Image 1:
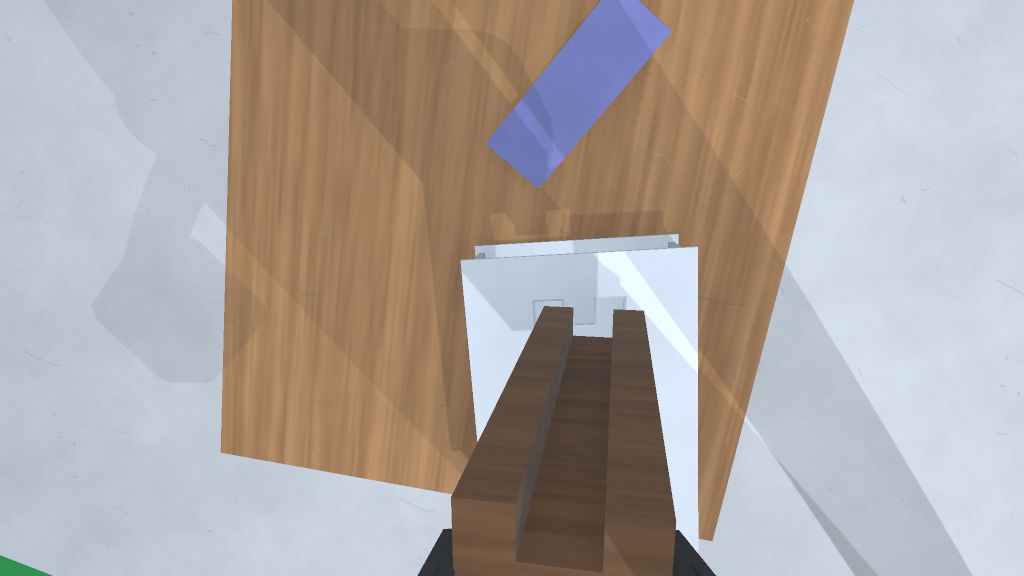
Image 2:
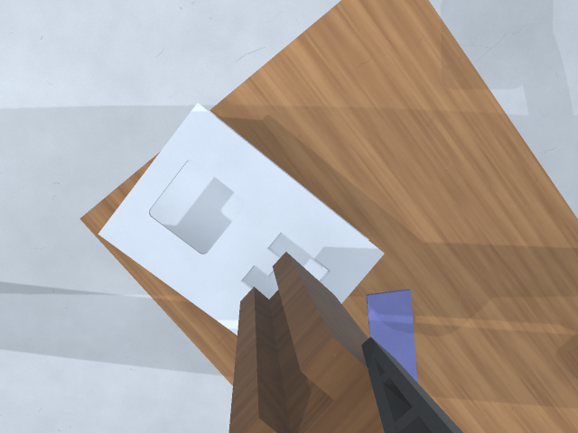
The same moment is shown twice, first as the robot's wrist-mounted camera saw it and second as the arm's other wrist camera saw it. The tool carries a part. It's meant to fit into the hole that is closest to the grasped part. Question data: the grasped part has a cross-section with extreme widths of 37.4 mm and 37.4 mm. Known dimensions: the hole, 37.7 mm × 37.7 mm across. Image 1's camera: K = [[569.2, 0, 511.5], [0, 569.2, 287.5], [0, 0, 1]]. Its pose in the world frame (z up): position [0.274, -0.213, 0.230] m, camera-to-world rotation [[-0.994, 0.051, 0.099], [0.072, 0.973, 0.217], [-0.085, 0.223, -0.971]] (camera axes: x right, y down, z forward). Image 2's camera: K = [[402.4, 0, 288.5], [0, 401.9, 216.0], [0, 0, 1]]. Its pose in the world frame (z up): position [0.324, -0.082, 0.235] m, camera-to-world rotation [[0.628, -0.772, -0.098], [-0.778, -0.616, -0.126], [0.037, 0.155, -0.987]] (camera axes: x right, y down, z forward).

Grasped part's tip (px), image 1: (591, 355)
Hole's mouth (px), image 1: (580, 342)
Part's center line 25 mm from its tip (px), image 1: (588, 380)
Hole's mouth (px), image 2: (285, 276)
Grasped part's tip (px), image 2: (288, 298)
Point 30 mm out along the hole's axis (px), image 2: (287, 292)
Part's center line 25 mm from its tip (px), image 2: (292, 312)
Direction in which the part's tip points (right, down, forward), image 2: [-0.10, -0.08, 0.99]
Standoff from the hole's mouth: 25.6 mm
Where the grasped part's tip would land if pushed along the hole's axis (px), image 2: (286, 283)
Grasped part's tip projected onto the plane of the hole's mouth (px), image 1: (588, 334)

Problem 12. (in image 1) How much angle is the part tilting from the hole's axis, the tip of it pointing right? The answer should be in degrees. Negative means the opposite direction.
6

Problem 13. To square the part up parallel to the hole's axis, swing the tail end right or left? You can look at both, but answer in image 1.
Right

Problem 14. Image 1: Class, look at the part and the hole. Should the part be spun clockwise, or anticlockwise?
anticlockwise

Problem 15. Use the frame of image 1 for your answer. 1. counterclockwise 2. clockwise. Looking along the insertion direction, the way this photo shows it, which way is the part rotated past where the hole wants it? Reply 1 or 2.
2

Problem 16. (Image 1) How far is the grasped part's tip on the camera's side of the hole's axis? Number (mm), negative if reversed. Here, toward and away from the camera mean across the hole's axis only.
3.1

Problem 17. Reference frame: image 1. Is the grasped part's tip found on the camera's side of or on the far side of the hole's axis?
Camera's side

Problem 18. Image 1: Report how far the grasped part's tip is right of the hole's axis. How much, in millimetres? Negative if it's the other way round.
3.8

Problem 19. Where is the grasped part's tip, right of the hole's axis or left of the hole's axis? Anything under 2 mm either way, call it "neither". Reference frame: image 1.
Right

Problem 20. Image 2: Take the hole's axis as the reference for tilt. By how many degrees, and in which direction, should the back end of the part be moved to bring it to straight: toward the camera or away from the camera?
4°, away from the camera
